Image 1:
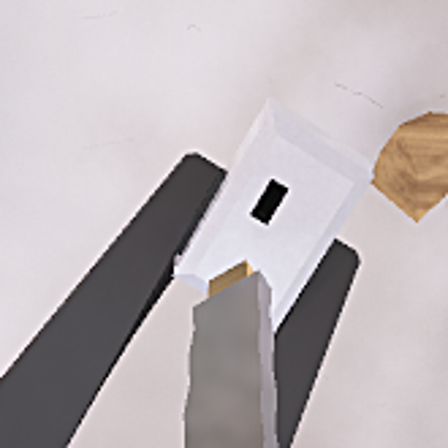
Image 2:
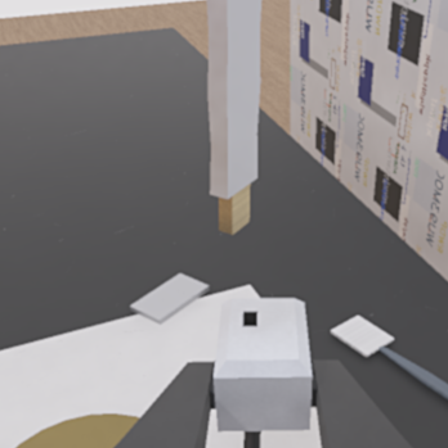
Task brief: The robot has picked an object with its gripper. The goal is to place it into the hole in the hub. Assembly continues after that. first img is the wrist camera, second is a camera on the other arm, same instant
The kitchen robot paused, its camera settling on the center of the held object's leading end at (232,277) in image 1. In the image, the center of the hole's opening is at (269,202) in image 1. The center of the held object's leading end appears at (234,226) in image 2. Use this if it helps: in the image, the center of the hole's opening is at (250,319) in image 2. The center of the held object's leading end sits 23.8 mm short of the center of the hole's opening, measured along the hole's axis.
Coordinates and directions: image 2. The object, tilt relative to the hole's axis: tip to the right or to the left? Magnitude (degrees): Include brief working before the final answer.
Tip at (234,226)
30 mm back along its center line: (235,45)
If it were straight, that would be at (225,41)
The difference has a component of 9.1 px to the right
At about 6.54 px/mm, that's 9.1 / 6.54 = 1.4 mm
Its back end leans asin(1.4 / 30) = 3° that way, so its tip points to the left
Answer: left, 3 deg

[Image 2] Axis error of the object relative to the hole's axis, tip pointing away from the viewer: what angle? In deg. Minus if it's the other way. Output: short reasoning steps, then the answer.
If it were straight, the object would be seen about 68° from end-on
It's seen about 63° from end-on
Its back end leans 68 - 63 = 5° toward the viewer, so its tip points away from the viewer
Answer: 5

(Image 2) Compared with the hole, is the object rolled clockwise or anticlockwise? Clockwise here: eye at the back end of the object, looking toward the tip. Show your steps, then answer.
Across its tip, its midline runs from (227,224) to (241,228)
Matched to the hole, that would run from (226,226) to (242,226)
So it's rolled about 28° clockwise
Answer: clockwise

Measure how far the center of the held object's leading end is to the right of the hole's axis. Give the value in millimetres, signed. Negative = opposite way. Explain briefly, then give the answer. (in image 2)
Tip at (234,226), hole at (250,319)
Gap along the axis ≈ 23.8 mm
Pushed straight in, it lands at (239,337)
Its miss has a component of 11.4 px to the left
Scale that way ≈ 4.78 px/mm
Offset = 11.4 / 4.78 = 2.4 mm
Answer: -2.4

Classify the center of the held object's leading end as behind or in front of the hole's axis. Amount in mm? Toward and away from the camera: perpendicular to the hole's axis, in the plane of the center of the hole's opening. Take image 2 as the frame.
in front, 7.5 mm

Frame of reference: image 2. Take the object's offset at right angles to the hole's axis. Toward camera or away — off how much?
7.5 mm toward the camera.

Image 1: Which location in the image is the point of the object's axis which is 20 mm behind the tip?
(231,335)

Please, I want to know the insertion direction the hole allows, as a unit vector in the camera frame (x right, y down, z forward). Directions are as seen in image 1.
[-0.02, -0.44, 0.90]

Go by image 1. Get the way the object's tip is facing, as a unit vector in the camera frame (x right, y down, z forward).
[-0.02, -0.53, 0.85]

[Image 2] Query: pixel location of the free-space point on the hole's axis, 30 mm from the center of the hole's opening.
(245,179)

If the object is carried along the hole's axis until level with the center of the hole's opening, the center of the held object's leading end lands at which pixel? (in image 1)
(233,236)
